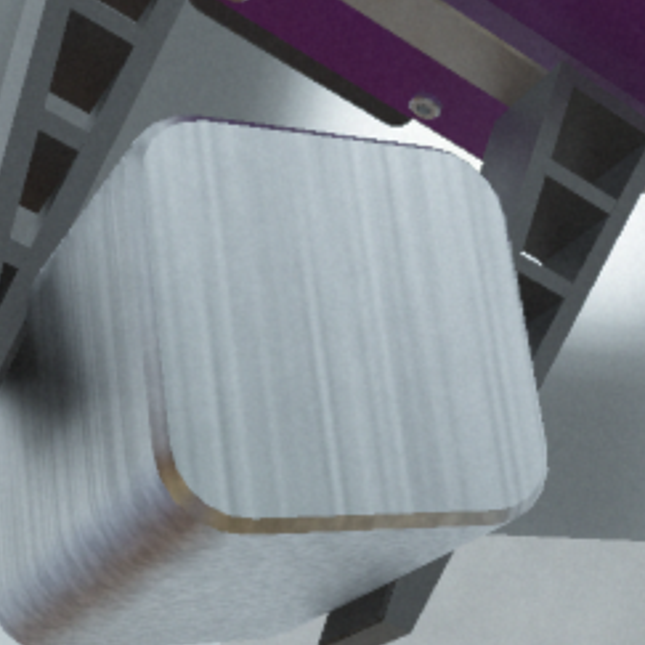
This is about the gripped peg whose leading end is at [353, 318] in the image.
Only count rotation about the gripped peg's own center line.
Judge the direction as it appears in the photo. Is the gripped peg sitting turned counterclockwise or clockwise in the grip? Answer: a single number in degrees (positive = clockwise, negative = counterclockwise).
-27
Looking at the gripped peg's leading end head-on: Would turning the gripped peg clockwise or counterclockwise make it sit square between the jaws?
clockwise
